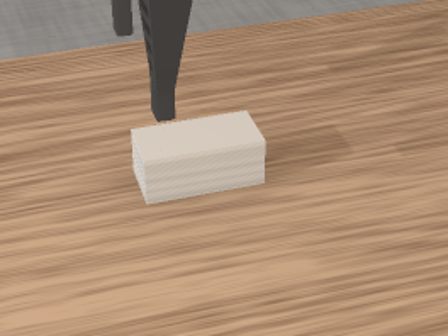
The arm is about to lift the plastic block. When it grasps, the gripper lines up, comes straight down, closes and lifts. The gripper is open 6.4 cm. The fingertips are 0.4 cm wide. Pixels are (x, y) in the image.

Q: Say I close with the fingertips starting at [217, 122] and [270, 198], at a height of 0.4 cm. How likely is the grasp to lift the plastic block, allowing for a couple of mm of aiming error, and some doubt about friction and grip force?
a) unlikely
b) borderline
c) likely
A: c
